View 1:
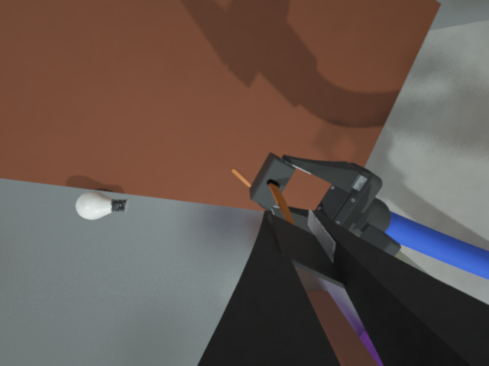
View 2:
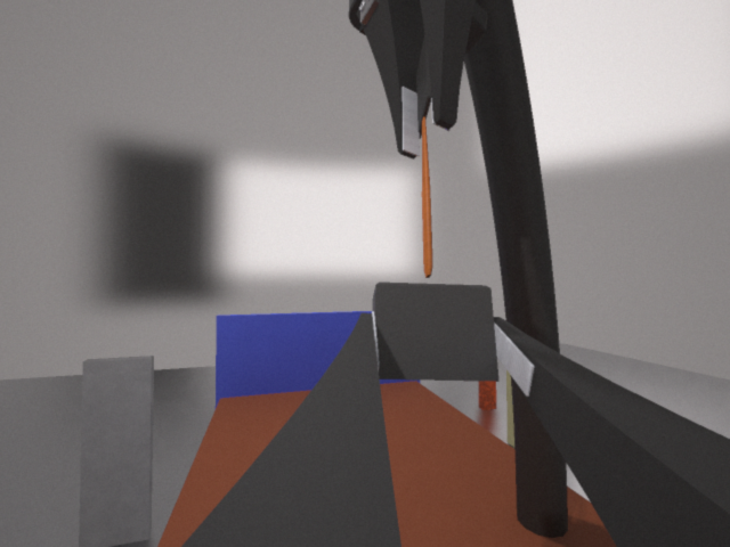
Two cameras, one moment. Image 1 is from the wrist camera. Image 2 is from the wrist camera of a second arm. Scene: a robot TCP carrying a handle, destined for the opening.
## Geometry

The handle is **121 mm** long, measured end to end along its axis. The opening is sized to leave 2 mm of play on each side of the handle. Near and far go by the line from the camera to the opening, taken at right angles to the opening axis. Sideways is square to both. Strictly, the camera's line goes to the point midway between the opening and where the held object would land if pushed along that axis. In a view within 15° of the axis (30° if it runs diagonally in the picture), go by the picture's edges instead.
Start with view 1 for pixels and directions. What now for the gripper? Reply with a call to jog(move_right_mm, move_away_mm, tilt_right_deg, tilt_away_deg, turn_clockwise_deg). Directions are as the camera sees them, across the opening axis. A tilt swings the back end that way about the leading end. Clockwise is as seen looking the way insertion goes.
jog(0.9, 1.3, 0, 0, 0)
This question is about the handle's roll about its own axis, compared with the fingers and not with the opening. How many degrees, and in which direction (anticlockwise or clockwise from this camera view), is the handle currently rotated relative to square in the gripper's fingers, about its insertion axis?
28°, clockwise
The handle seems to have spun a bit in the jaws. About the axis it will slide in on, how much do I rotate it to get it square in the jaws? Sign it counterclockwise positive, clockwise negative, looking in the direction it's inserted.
28°
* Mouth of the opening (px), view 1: [273, 184]
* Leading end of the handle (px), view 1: [272, 185]
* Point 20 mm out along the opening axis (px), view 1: [276, 190]
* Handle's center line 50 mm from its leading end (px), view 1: [282, 205]
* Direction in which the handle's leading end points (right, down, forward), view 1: [-0.03, -0.25, 0.97]
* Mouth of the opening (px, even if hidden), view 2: [429, 289]
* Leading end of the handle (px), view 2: [428, 276]
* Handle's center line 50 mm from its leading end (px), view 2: [425, 174]
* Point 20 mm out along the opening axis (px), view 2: [428, 245]
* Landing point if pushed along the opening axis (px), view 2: [428, 290]
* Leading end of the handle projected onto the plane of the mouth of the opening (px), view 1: [272, 183]
